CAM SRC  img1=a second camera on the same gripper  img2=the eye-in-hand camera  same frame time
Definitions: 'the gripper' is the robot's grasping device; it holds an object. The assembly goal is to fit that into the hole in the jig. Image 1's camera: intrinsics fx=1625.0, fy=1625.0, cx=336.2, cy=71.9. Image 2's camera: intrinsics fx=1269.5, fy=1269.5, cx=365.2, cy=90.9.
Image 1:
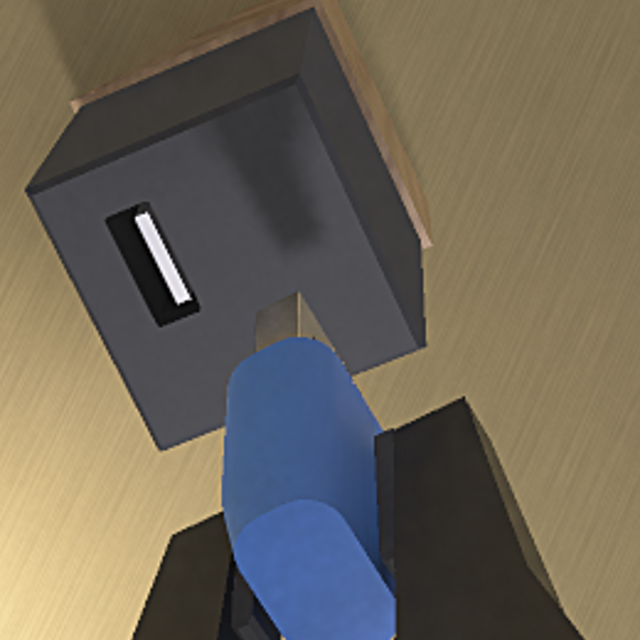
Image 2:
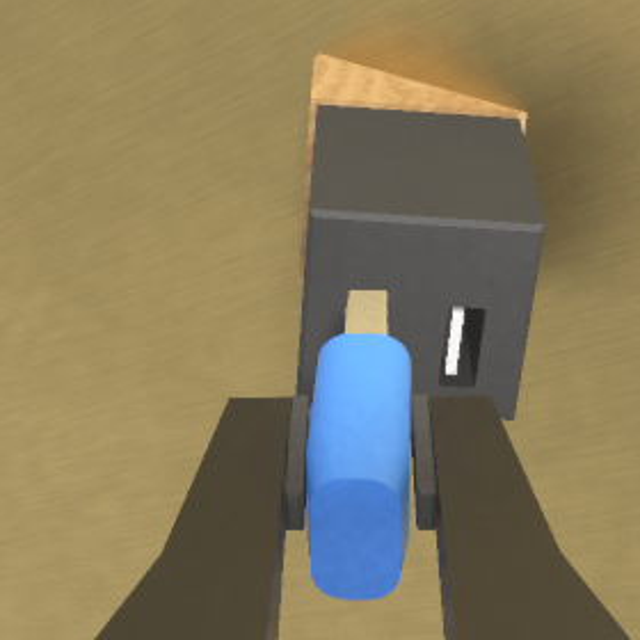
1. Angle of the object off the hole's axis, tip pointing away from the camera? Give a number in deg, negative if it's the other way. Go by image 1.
-2

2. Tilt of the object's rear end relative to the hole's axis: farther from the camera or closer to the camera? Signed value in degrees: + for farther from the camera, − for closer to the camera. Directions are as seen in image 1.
+2

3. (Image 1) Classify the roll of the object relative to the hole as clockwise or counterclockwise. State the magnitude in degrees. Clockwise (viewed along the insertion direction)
Counterclockwise, 5°

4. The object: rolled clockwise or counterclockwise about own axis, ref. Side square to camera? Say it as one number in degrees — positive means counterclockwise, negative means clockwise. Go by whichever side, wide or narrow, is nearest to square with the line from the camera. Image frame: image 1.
+27

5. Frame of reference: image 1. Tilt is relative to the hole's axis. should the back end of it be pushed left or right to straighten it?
left

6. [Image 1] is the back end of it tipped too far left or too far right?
right

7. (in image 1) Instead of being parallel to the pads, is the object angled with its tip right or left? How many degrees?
Left, 2°

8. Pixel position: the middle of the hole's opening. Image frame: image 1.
(153, 264)

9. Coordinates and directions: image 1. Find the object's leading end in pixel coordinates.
(309, 354)

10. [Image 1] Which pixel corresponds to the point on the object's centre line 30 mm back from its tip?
(316, 549)

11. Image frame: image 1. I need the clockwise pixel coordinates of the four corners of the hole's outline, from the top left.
(102, 218), (147, 199), (202, 310), (158, 328)

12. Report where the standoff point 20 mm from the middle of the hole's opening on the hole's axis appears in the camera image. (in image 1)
(119, 352)

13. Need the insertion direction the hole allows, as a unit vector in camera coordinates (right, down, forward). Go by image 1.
[0.03, -0.25, 0.97]

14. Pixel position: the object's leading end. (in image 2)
(368, 334)

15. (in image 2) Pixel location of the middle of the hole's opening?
(461, 347)

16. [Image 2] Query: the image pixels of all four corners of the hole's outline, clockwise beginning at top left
(448, 306), (486, 309), (475, 387), (438, 385)

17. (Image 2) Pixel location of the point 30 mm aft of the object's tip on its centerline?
(357, 508)

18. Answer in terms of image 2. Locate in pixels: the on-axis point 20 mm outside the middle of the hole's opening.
(473, 456)

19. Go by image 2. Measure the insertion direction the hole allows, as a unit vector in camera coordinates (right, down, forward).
[0.00, -0.43, 0.90]

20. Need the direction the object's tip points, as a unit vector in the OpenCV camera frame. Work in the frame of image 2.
[0.04, -0.36, 0.93]

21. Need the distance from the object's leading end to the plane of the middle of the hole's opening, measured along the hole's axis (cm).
1.18 cm

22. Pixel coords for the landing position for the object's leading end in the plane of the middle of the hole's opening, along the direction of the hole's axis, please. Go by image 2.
(368, 277)

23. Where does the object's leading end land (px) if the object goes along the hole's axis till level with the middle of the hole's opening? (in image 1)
(315, 302)

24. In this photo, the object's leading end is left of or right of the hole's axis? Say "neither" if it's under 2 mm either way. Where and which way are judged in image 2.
Left

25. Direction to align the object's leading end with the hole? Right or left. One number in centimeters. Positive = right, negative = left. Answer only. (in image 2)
+1.12
